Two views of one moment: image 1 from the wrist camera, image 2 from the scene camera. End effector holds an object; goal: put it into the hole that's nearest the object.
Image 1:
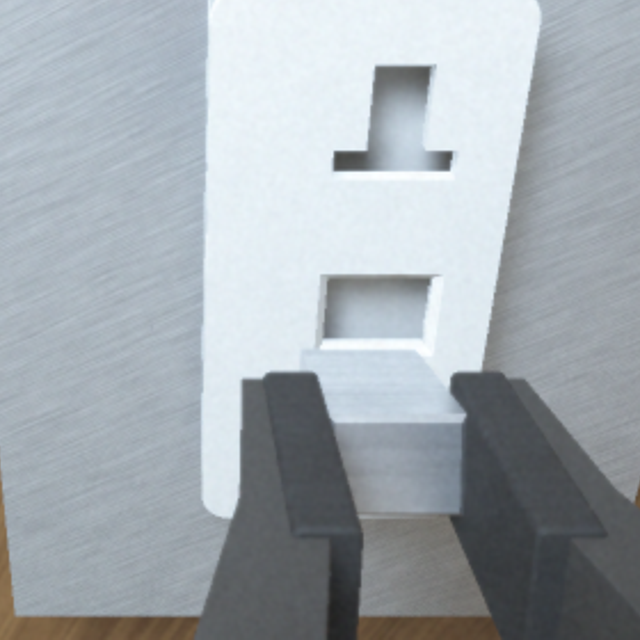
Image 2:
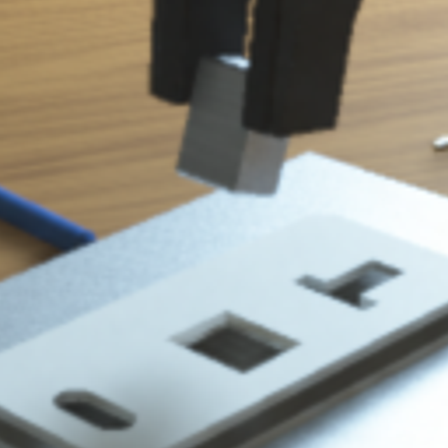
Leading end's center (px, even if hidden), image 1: (355, 389)
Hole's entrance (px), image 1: (377, 316)
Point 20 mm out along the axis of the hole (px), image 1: (398, 378)
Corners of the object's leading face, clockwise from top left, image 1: (304, 352), (408, 352), (406, 425), (303, 426)
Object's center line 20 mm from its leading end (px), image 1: (381, 437)
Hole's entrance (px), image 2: (234, 341)
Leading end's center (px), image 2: (224, 186)
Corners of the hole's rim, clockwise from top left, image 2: (176, 339), (226, 315), (293, 343), (242, 368)
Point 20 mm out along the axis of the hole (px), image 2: (233, 265)
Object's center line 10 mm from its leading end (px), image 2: (233, 146)
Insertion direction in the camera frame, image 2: [0.03, 0.95, 0.31]
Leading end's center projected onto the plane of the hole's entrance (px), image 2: (227, 313)
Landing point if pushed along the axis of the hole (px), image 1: (326, 278)

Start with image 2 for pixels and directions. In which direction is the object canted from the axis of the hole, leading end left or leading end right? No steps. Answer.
Left

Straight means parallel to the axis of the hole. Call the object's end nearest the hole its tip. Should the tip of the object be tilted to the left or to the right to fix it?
The tip should be tilted to the right.

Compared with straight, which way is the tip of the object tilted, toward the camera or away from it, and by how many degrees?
Toward the camera, 14°

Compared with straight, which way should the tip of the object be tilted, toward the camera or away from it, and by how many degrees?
Away from the camera, 14°

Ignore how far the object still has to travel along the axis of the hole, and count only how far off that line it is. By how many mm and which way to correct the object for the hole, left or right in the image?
1.6 mm right

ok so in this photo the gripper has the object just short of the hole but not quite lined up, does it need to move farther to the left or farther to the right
farther to the right

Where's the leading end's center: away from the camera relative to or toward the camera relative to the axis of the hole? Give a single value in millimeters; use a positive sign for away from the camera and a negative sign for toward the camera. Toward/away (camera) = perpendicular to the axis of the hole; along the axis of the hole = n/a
15.2

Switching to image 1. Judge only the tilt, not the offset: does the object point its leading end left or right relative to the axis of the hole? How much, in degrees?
6° left

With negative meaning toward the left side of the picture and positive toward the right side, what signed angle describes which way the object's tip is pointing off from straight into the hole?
-6°
